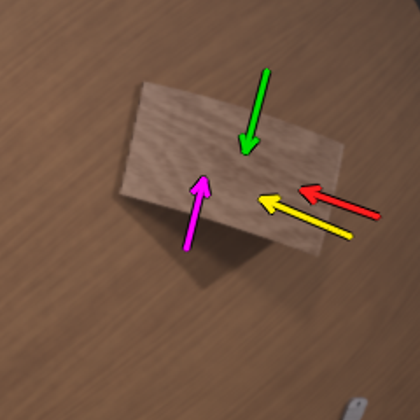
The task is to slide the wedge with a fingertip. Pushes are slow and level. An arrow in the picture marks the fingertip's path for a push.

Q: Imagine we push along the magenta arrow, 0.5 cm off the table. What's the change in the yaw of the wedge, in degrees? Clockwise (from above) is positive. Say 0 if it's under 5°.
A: 26
